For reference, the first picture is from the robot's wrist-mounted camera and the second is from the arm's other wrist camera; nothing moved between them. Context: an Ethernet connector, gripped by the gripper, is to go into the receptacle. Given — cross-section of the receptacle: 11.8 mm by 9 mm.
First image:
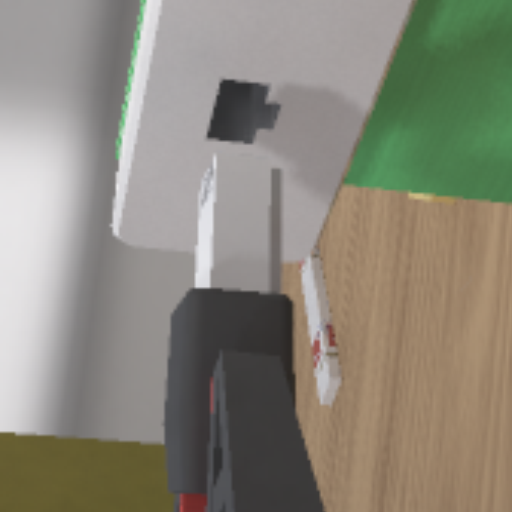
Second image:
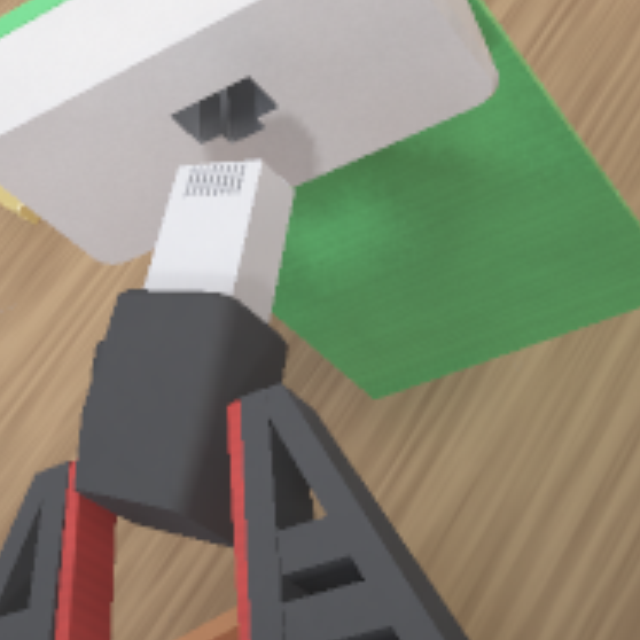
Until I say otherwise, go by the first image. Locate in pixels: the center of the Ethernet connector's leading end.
[234, 169]
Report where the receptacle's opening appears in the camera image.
[237, 112]
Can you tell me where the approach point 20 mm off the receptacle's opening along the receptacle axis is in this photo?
[242, 244]
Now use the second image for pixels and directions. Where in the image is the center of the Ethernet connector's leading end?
[236, 176]
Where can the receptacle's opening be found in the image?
[224, 111]
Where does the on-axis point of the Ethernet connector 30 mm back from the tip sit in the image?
[160, 488]
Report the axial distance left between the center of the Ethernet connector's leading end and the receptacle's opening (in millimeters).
10.8 mm
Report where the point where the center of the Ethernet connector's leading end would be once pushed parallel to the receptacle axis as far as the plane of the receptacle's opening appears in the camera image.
[229, 101]
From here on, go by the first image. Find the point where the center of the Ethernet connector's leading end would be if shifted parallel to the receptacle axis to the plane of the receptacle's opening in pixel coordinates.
[232, 103]
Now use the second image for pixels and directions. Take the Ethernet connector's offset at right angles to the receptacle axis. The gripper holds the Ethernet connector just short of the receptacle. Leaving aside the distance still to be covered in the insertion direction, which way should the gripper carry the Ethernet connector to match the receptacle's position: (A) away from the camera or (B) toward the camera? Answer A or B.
A
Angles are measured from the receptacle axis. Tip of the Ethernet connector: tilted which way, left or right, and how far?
18° to the right
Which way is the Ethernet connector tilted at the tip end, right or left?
Right
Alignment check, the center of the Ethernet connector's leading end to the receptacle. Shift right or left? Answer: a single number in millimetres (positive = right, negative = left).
-0.8
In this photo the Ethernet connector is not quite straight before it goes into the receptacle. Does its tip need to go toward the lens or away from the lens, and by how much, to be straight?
Away from the lens, 12°
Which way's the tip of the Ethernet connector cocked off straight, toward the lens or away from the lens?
Toward
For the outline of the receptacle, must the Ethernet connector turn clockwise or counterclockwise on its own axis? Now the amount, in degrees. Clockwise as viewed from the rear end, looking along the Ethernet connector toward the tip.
0°
